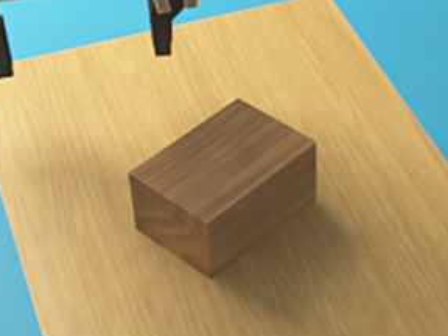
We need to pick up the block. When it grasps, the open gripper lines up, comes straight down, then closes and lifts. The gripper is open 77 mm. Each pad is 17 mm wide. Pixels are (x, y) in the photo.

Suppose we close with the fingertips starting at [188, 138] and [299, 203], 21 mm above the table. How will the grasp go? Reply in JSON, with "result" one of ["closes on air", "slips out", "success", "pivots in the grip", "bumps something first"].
{"result": "success"}
